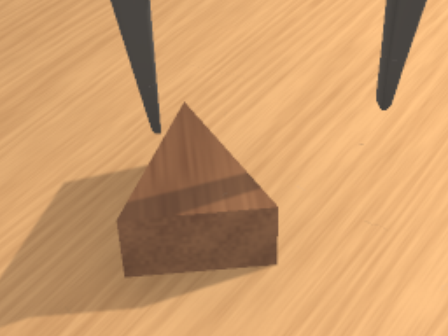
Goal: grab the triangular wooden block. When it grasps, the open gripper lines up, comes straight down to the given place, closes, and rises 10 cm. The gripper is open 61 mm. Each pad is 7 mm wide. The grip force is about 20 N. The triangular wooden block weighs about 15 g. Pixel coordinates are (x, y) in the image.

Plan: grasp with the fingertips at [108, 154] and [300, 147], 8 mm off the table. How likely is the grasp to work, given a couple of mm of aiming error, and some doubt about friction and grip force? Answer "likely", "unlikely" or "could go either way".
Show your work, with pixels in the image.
Way in: clear.
The fingers overlap it by 13 mm from their tips.
Width at the pads: 8 mm
Once gripped, the pads press on it about 20° from head-on.
Weight: about 15 g
Center of mass: [194, 201], 28 mm horizontally from the middle of where it's gripped
The pads can hold that.
Answer: likely
